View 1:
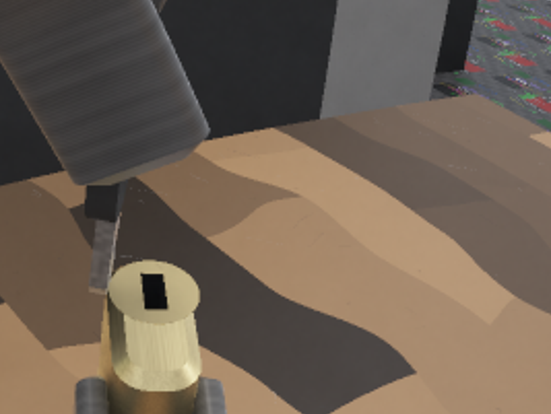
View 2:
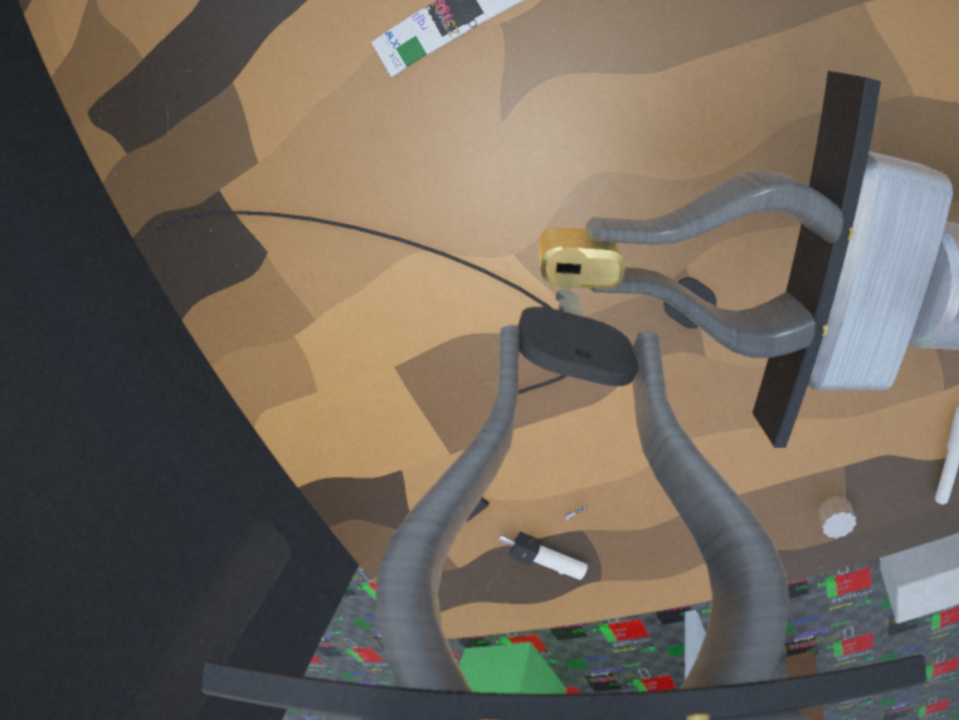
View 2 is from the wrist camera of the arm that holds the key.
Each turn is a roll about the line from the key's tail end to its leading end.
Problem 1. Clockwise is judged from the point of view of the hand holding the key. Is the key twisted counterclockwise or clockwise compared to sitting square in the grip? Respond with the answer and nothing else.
Clockwise
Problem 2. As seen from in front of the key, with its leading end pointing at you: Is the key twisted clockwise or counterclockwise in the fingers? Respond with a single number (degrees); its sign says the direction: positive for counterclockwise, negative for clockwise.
13
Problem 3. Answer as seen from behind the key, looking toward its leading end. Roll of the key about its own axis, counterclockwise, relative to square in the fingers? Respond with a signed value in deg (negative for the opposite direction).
-13
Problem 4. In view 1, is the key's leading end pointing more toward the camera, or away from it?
Away
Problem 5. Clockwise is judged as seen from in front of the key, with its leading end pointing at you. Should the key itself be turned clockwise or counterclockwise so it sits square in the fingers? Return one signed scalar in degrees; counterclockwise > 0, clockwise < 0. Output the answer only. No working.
-13
